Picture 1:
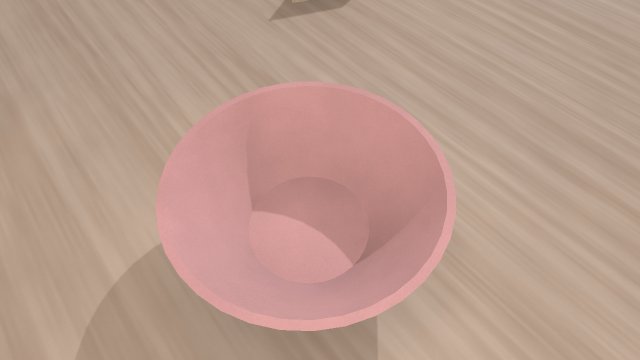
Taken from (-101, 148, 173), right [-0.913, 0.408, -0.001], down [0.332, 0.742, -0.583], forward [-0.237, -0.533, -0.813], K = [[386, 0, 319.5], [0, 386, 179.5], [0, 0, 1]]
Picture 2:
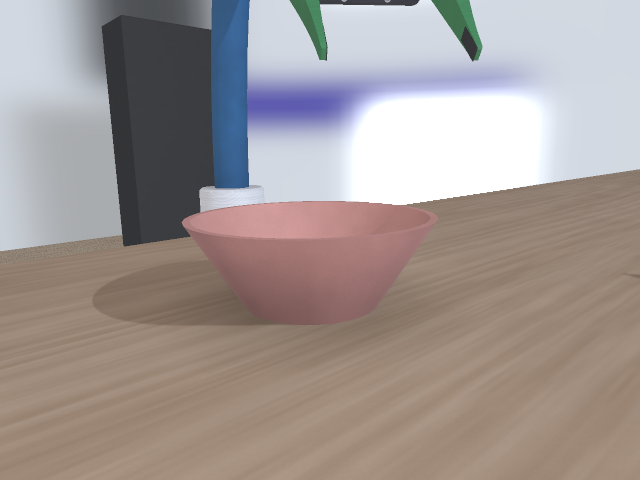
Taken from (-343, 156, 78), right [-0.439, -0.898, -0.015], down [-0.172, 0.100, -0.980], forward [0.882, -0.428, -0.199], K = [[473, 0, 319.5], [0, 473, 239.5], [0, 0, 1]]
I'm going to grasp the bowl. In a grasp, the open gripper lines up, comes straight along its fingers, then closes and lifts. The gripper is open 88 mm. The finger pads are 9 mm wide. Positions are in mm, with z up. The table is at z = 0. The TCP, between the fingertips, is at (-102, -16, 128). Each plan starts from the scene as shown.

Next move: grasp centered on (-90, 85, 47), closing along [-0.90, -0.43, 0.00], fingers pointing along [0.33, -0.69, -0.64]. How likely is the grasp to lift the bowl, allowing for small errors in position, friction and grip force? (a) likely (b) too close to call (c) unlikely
c

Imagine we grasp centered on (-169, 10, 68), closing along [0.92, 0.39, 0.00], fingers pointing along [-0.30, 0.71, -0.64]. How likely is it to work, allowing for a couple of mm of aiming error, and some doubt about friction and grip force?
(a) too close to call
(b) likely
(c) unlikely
c

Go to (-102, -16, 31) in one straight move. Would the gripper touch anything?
Yes

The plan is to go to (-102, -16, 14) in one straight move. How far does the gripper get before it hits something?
About 82 mm

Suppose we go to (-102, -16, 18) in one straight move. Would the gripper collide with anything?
Yes
